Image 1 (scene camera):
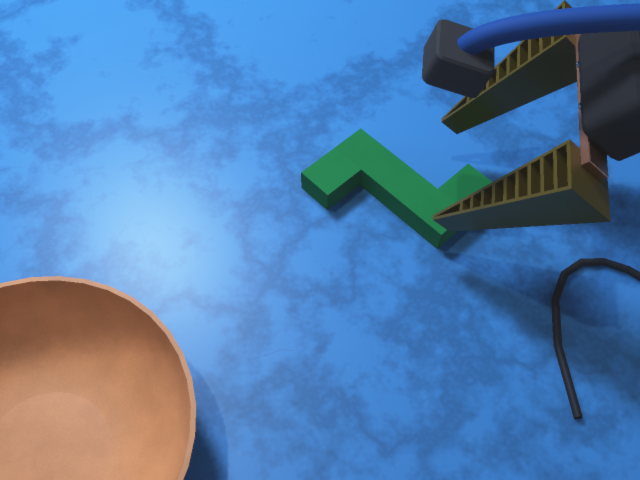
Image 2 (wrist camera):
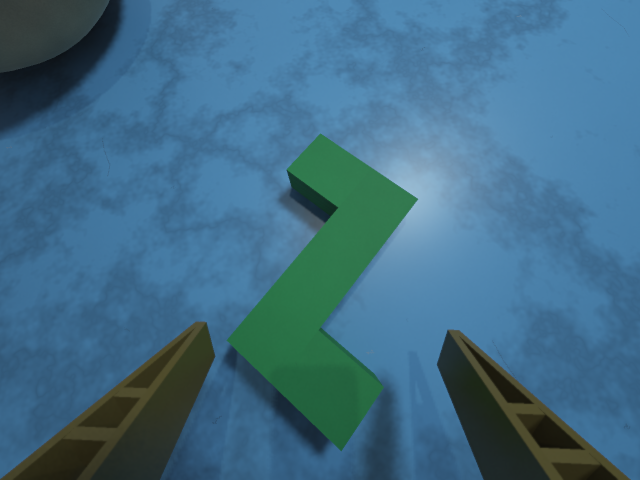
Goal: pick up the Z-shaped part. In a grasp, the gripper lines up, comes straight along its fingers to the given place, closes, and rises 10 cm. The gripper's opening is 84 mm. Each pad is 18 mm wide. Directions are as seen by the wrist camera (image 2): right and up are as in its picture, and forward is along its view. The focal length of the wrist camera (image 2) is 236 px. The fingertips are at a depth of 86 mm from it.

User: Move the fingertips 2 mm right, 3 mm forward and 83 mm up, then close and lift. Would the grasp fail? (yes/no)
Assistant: yes
